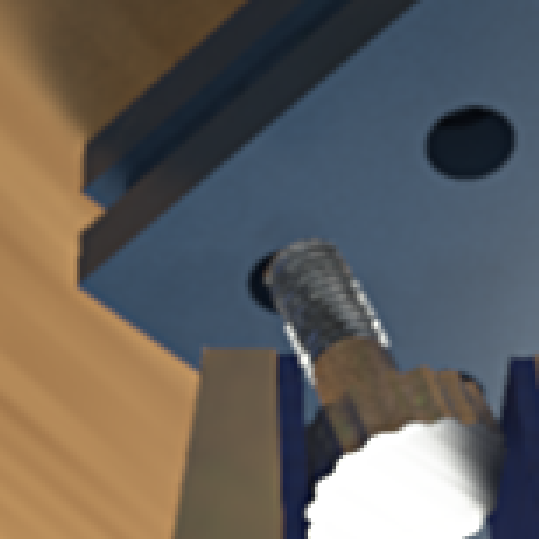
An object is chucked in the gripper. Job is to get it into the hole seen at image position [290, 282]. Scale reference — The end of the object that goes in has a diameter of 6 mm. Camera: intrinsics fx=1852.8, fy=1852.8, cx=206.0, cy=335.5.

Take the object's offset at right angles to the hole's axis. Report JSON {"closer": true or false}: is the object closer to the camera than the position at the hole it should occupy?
{"closer": true}
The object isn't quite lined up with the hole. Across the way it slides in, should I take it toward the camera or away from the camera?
away
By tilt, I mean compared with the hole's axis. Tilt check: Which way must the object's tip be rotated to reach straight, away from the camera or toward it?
The tip must be rotated 5.3° away from the camera.
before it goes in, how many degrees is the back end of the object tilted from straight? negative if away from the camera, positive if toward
-5.3°
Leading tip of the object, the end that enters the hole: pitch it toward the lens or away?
Away
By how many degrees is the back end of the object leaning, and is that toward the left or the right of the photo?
14.4°, toward the right.
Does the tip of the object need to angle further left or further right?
Further right
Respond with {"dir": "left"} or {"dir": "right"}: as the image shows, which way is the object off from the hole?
{"dir": "right"}
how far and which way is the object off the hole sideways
1.2 mm right
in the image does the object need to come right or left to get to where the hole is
left
